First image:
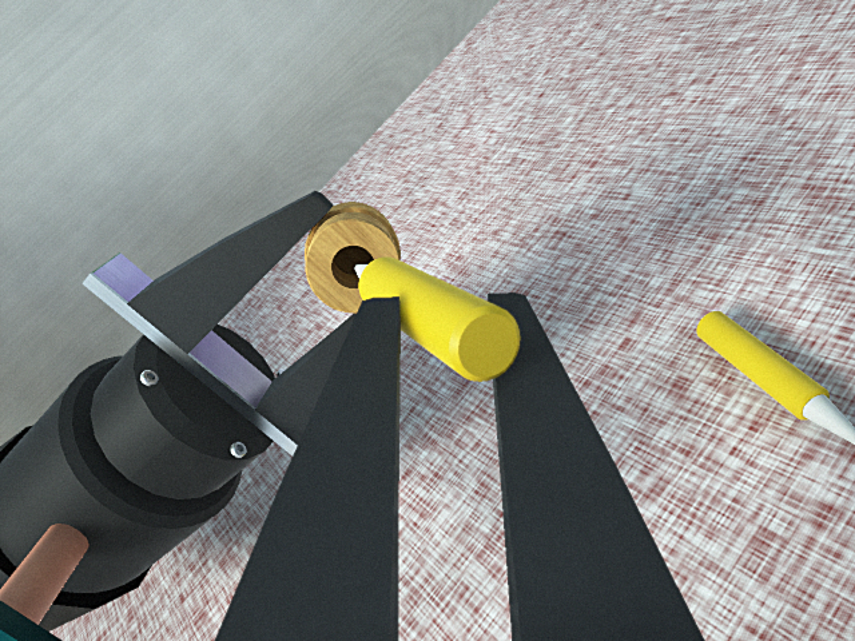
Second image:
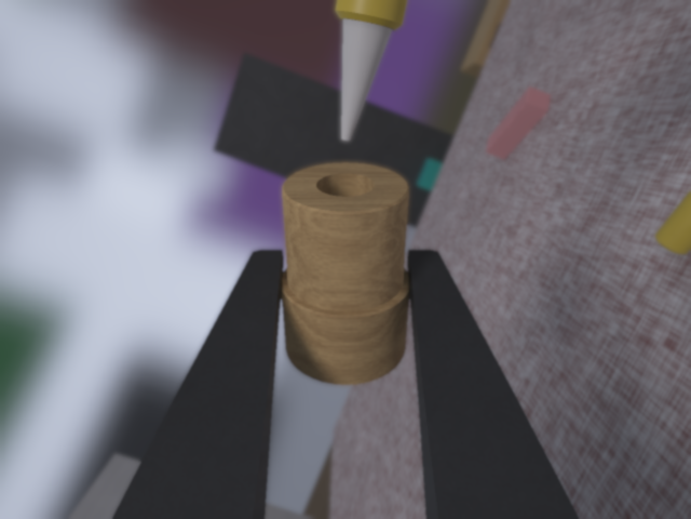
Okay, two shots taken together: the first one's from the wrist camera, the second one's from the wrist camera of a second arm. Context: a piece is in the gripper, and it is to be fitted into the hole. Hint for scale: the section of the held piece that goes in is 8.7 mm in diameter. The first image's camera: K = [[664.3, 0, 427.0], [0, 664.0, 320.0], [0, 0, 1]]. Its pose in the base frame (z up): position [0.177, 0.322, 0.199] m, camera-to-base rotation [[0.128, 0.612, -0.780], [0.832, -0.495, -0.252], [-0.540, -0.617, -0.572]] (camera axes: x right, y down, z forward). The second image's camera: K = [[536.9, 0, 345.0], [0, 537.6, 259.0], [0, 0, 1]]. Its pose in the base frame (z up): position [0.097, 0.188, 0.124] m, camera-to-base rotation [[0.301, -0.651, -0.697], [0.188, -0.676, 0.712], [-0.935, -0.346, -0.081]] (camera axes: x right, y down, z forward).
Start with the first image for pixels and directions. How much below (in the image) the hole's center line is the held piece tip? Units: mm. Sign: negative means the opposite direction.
-1.1

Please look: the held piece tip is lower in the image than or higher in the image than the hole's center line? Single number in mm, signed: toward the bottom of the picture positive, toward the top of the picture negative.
-1.1

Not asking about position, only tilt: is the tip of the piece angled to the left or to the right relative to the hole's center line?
Left

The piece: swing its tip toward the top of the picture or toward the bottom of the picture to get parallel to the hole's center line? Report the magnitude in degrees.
0°
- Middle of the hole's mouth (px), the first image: [353, 267]
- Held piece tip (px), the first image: [358, 268]
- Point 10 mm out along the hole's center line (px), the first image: [353, 274]
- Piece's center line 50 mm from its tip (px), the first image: [437, 315]
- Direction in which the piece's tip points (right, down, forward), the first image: [-0.37, -0.24, 0.90]
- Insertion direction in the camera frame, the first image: [-0.11, -0.25, 0.96]
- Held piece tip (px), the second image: [345, 140]
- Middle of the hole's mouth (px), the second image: [345, 184]
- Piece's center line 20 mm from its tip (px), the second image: [367, 23]
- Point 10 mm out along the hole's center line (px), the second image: [345, 132]
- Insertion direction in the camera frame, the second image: [0.00, 0.86, 0.51]
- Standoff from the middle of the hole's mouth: 8.1 mm
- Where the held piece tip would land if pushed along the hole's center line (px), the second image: [345, 181]
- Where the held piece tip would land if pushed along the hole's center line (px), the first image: [358, 262]

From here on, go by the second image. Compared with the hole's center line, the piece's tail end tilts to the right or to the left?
Right
